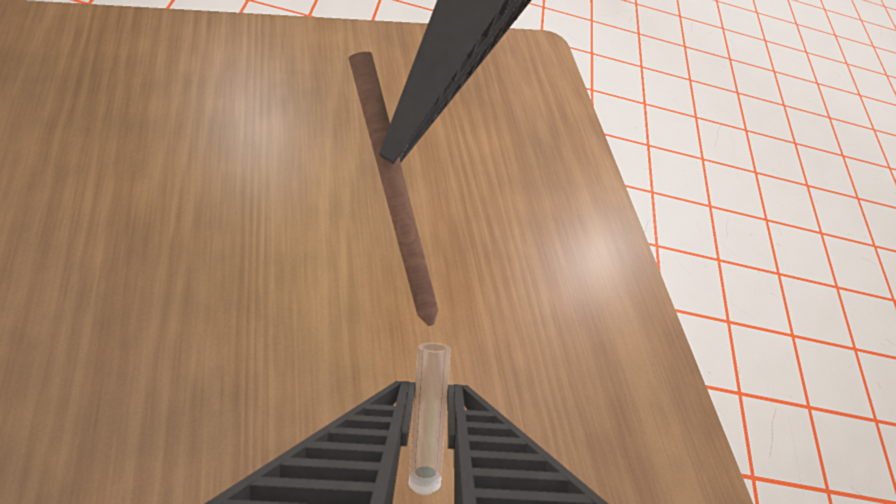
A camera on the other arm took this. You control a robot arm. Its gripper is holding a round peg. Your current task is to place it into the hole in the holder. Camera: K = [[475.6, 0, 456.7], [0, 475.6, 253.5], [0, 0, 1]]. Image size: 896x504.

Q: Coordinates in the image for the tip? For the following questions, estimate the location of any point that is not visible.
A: (431, 324)

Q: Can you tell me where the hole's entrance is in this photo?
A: (434, 347)

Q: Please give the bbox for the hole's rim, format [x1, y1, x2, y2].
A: [423, 344, 445, 350]

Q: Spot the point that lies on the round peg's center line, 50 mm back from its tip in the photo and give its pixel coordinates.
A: (383, 142)

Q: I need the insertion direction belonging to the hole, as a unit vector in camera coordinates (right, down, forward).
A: [-0.07, 0.99, 0.09]

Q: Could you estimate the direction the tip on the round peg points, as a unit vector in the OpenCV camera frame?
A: [0.24, 0.96, 0.15]

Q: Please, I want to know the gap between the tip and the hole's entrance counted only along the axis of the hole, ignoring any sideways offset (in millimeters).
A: 6.4 mm

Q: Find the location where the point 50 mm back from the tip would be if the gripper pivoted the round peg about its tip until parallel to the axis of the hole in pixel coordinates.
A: (444, 138)

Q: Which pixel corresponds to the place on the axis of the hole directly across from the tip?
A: (435, 324)

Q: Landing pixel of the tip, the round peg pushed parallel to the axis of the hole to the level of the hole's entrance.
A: (429, 347)

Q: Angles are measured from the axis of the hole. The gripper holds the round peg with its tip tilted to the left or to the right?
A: The tip is tilted to the right.

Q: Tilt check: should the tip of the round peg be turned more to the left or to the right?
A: left

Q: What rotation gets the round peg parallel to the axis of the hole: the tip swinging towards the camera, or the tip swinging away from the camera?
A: Towards

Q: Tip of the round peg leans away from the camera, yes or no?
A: Yes
